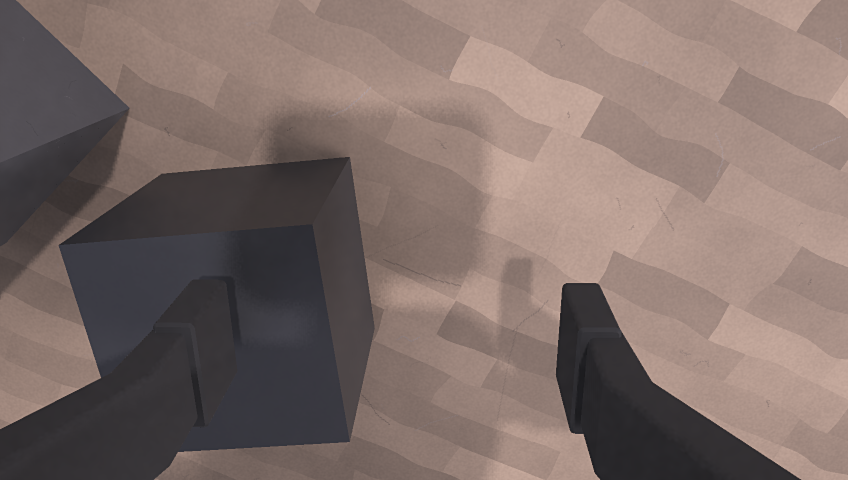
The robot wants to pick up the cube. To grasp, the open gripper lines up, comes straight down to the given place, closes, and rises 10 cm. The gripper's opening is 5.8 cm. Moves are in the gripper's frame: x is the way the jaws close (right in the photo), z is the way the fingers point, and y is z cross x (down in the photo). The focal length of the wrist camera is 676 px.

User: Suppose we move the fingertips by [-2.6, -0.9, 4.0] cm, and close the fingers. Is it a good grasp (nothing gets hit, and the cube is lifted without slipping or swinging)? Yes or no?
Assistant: No

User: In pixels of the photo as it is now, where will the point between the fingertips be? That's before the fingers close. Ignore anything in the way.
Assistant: [294, 209]

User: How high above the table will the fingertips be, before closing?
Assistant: 1.3 cm
